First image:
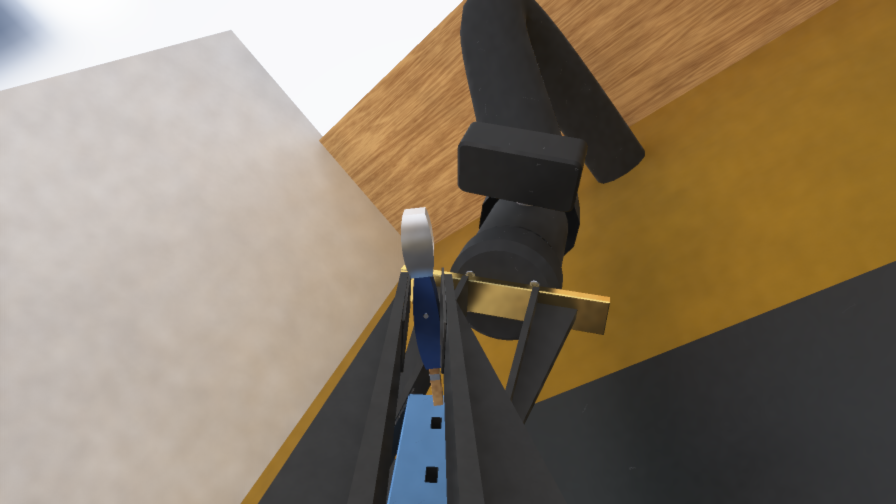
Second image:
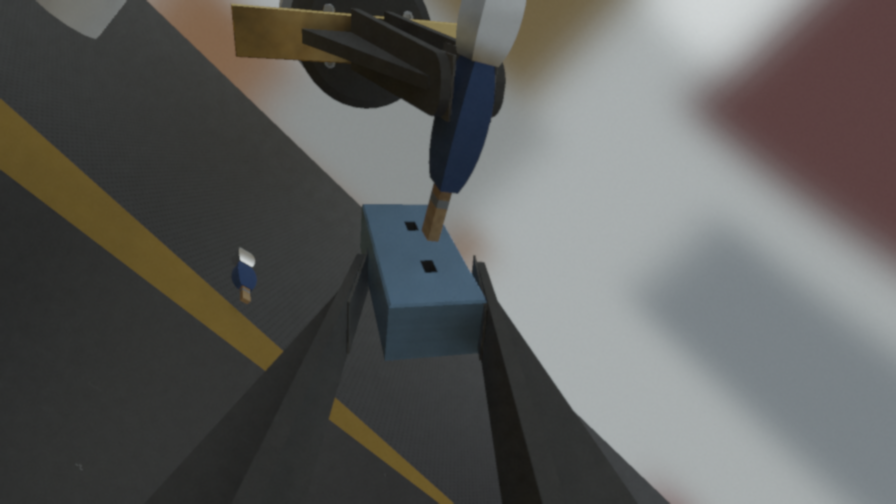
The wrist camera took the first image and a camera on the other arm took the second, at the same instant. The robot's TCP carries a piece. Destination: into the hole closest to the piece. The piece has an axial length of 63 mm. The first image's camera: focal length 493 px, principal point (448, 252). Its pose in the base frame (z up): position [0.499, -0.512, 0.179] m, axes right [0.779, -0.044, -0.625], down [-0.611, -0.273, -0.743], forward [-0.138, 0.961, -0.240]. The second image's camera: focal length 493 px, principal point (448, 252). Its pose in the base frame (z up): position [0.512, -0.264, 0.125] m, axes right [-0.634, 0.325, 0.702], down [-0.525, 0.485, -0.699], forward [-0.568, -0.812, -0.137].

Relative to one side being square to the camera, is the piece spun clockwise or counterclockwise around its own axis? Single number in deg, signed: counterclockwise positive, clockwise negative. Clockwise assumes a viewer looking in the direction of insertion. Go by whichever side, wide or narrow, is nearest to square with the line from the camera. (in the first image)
-4
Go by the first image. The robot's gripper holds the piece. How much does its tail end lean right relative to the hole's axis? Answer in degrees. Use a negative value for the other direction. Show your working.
Tip at (438, 400)
50 mm back along its center line: (419, 253)
If it were straight, that would be at (443, 253)
The difference has a component of 23.5 px left
At about 3.35 px/mm, that's 23.5 / 3.35 = 7.0 mm
Its tail end leans asin(7.0 / 50) = 8° that way, so its tip points right
Final answer: -8
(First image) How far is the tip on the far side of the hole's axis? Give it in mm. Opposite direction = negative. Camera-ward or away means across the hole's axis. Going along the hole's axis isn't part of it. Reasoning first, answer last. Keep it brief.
The first image: tip at (438, 400), hole at (436, 422)
The second image: tip at (429, 236), hole at (428, 266)
Let g be the gap along the axis, d the offset away from the first image's camera, and s the offset to the right in the first image
s ≈ 0.5 mm
In the first image it looks 6.9 mm out along the axis: 0.82 g + 0.57 d = 6.9
In the second image it looks 7.8 mm out along the axis: 0.86 g - 0.48 d - 0.16 s = 7.8
Solving: g = 8.8 mm, d = -0.6 mm
Final answer: -0.6
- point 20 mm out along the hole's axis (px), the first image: (437, 368)
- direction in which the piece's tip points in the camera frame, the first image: [0.11, 0.96, 0.27]
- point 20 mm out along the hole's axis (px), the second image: (437, 197)
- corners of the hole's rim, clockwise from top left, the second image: (419, 260), (432, 260), (438, 272), (424, 272)
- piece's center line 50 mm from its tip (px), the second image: (484, 31)
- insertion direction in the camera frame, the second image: [-0.12, 0.87, 0.47]
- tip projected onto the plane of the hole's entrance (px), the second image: (426, 265)
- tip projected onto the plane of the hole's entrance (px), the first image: (437, 423)
